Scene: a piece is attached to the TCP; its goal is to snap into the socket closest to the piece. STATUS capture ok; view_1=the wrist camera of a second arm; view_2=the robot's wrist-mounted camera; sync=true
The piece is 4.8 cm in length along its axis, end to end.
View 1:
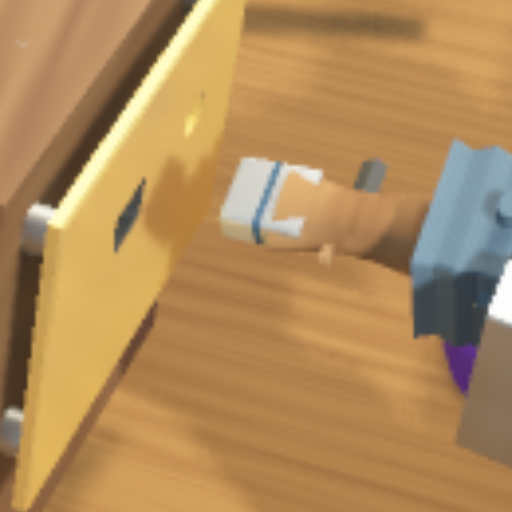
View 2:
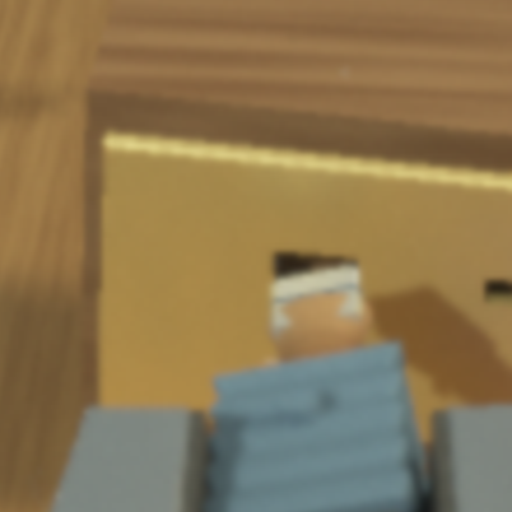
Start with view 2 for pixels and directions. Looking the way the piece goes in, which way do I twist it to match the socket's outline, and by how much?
Clockwise, 19°
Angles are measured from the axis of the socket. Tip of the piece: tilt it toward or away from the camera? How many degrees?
Toward, 7°
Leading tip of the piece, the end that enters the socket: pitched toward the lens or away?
Away
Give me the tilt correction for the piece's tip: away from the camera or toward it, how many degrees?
Toward the camera, 7°
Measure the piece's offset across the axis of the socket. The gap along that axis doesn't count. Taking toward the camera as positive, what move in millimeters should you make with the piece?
-6 mm
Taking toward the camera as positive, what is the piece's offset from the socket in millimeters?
6 mm
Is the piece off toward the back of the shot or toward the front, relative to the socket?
Toward the front
